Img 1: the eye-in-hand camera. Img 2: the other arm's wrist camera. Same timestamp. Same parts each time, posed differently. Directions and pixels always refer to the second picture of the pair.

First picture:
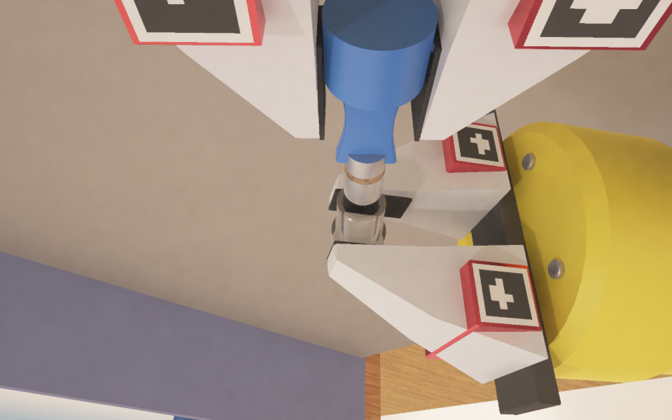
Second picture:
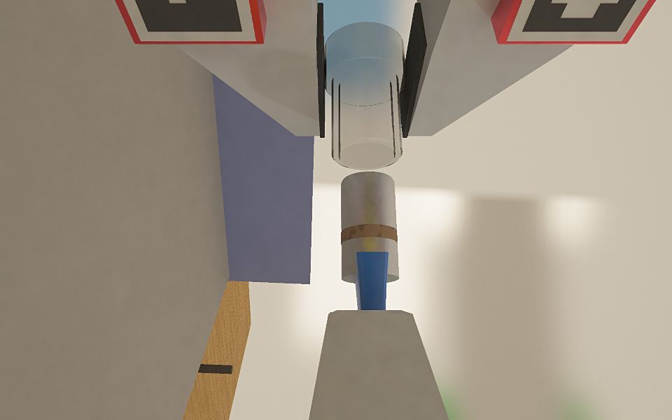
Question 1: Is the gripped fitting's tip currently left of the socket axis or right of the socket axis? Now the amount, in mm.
0 mm
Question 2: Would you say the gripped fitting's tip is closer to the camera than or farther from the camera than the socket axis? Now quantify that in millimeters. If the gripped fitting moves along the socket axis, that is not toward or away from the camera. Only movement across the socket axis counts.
0 mm
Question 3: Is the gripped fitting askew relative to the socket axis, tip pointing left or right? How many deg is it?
0°
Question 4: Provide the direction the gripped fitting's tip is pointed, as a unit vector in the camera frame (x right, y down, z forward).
[0.00, -0.94, 0.34]

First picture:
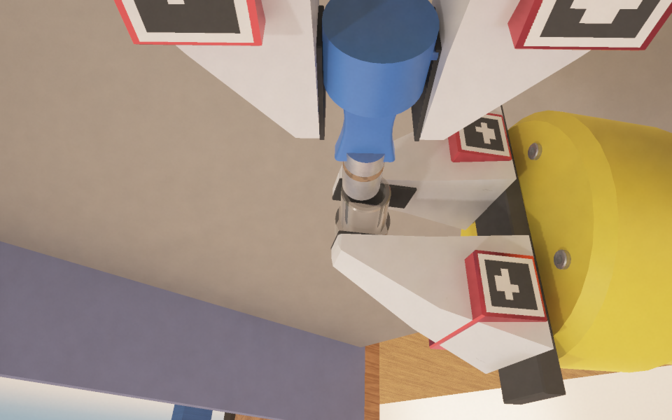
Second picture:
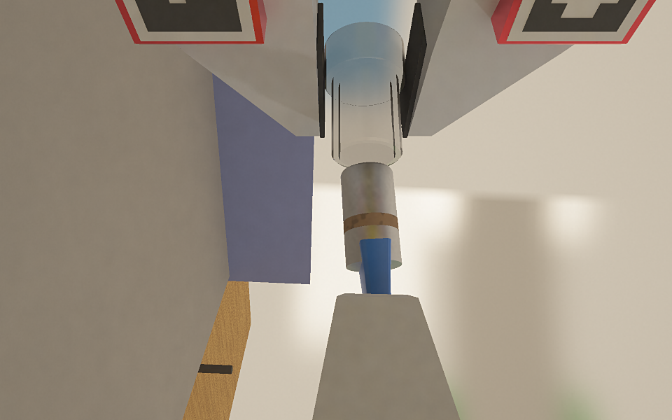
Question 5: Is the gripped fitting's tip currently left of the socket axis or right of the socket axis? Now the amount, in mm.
0 mm
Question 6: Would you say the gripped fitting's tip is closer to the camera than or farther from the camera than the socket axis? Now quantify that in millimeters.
Farther, 2 mm
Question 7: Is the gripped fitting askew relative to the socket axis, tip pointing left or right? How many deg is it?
Left, 3°
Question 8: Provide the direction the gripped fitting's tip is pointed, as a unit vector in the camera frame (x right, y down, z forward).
[-0.05, -0.94, 0.34]

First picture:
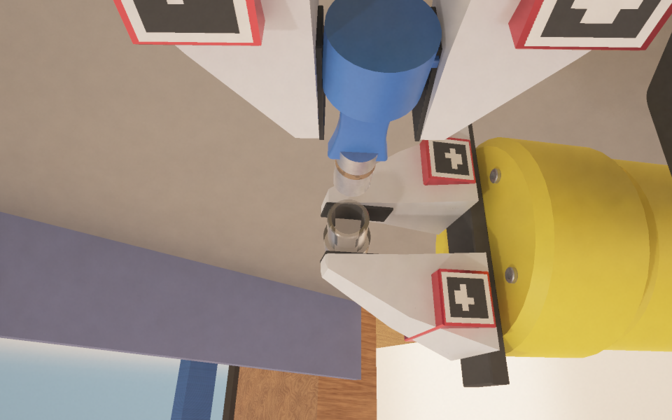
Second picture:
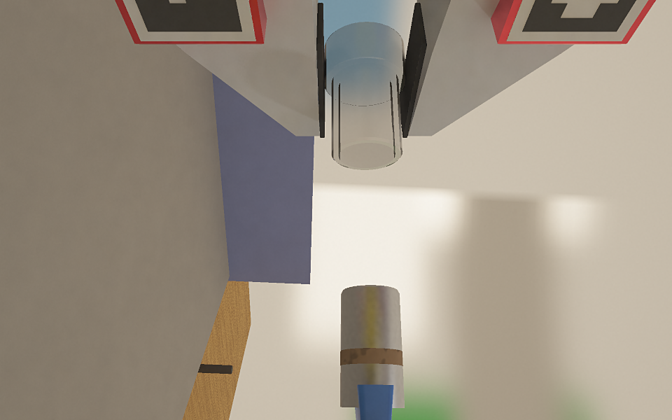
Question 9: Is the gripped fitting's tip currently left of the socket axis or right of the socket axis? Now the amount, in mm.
0 mm
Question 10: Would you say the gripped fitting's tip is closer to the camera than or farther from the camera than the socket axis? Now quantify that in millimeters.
0 mm
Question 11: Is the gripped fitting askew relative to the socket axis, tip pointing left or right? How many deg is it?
0°
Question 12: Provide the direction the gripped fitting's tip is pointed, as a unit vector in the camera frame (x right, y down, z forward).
[0.01, -0.92, 0.39]

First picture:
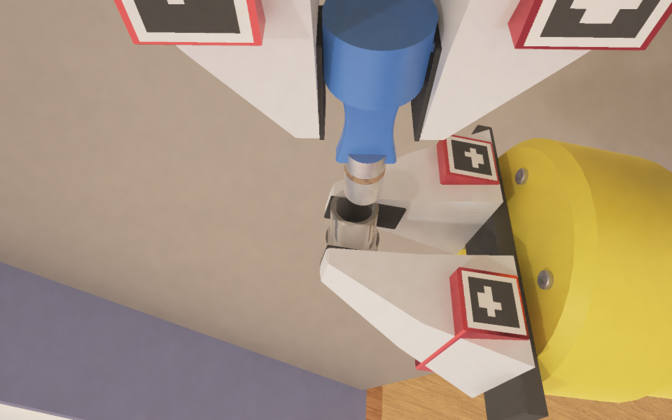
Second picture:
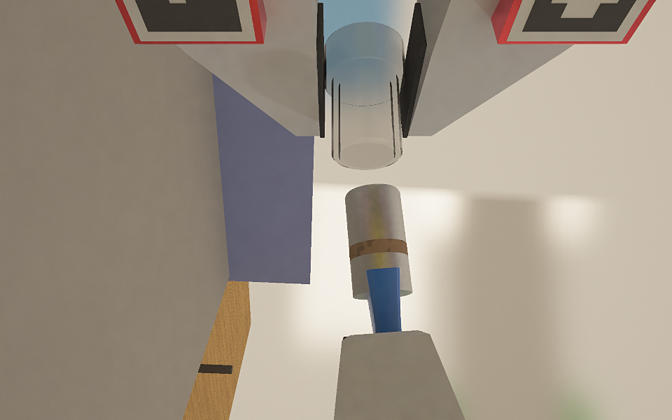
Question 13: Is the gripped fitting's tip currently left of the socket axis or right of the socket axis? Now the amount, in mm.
Right, 1 mm
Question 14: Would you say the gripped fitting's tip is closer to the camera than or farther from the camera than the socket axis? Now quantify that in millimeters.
Closer, 2 mm
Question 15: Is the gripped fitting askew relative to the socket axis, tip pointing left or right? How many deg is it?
Left, 4°
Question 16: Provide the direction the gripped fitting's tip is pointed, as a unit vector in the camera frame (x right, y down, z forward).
[-0.07, -0.94, 0.34]

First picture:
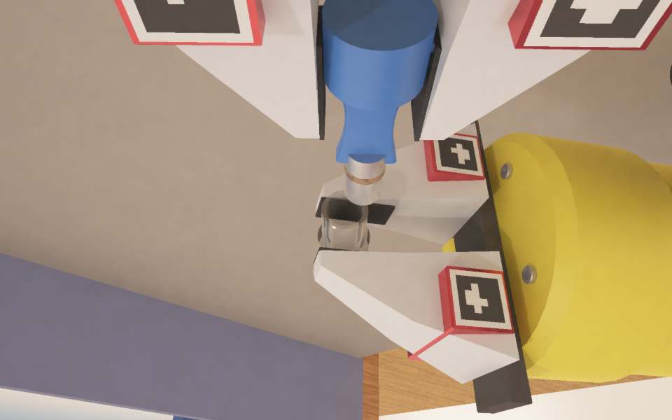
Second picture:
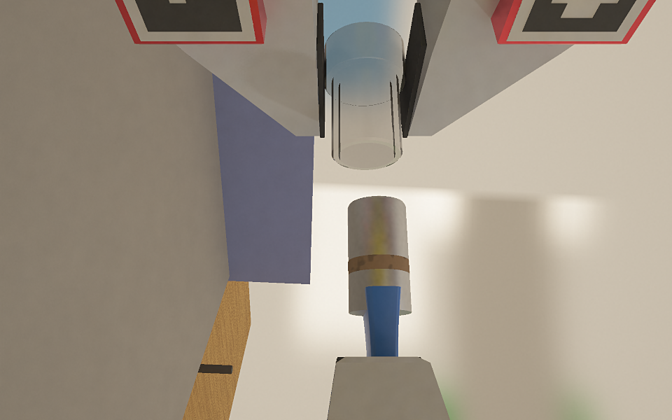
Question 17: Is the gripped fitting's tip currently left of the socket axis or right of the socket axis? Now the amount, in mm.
Right, 1 mm
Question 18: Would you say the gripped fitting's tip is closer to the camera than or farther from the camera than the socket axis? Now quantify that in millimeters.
Closer, 4 mm
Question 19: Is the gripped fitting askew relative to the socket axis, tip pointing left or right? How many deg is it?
0°
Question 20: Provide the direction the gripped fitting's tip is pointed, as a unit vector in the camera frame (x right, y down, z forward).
[0.00, -0.94, 0.34]
